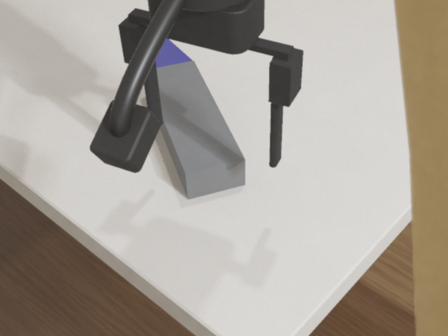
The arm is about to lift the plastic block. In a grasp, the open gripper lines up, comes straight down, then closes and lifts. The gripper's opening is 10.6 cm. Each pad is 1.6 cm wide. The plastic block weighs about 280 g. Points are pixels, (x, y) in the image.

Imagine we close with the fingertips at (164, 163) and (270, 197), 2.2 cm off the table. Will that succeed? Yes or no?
No
